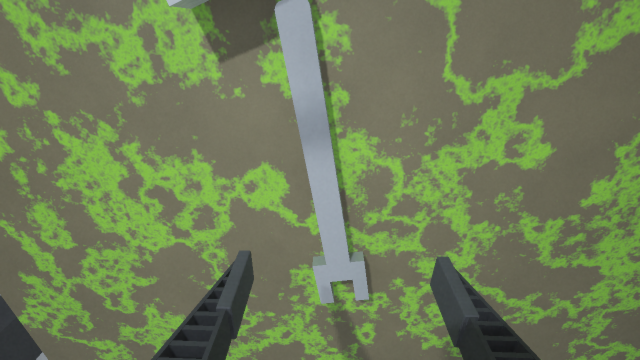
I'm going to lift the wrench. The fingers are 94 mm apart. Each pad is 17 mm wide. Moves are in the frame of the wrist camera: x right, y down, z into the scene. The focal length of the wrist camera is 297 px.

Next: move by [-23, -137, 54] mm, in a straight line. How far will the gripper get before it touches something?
About 114 mm

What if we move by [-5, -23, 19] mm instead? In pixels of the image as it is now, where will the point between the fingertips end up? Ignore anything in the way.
[332, 218]

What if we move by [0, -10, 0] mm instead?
[342, 247]

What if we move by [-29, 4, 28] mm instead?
[292, 260]
